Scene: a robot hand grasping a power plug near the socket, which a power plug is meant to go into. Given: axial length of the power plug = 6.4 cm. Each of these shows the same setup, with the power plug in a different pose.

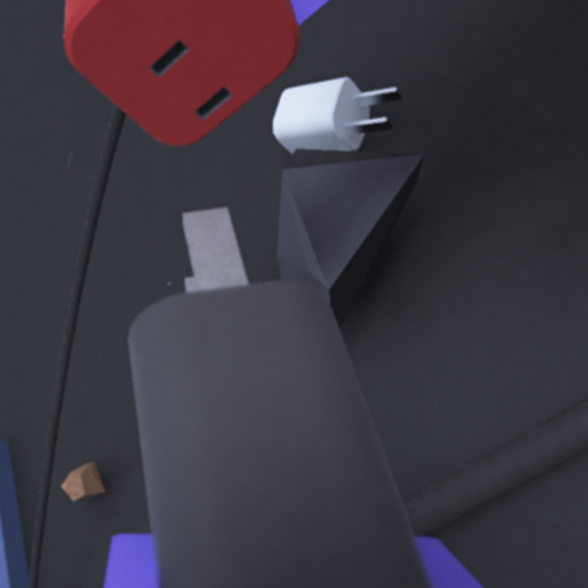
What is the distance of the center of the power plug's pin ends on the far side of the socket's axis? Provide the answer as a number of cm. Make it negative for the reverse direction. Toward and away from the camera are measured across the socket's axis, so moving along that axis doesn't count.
-0.2
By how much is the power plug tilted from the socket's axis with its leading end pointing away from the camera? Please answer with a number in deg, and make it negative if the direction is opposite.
+2
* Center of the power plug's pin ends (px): [204, 246]

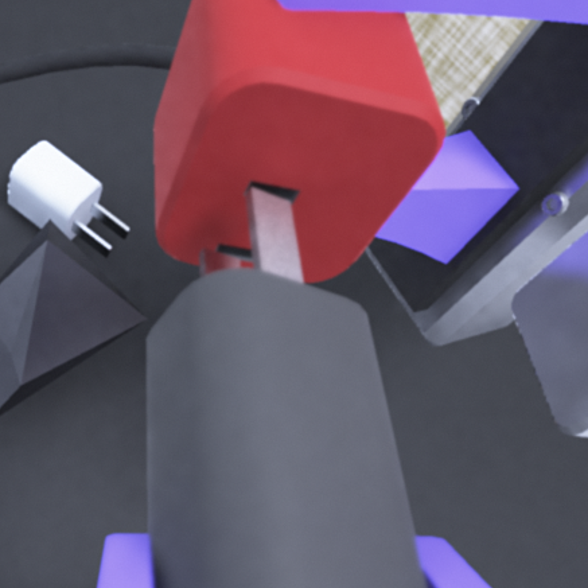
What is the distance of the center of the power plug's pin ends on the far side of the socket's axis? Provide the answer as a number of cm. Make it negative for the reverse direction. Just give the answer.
-0.3
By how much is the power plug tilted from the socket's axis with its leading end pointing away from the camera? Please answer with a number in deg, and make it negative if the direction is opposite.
0
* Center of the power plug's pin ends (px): [242, 227]

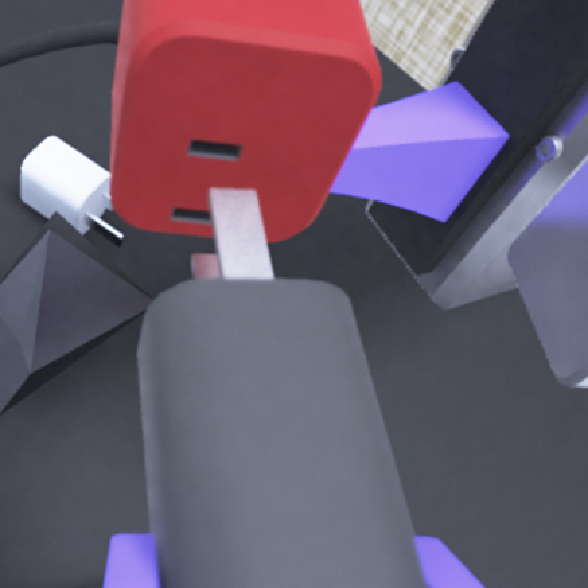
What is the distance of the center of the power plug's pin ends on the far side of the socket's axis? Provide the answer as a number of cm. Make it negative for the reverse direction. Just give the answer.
+0.1
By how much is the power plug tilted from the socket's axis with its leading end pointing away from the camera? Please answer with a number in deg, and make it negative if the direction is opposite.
-1
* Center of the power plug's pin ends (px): [220, 225]

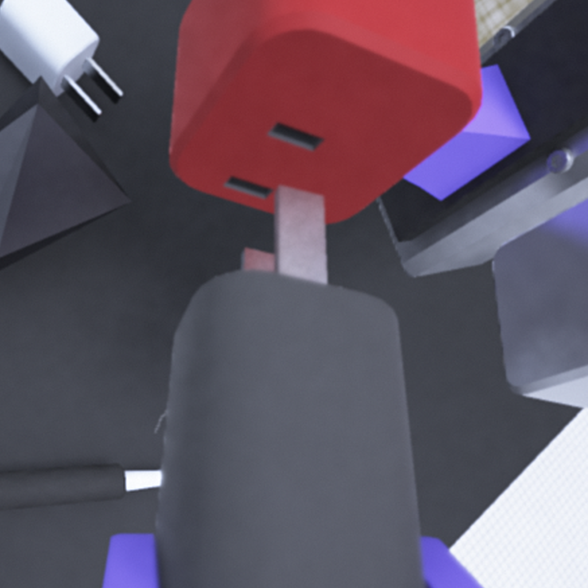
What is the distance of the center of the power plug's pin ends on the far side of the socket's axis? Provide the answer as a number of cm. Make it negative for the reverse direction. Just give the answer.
+0.2
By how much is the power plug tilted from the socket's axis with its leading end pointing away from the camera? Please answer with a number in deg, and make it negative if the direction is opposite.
+11
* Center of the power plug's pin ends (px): [280, 225]
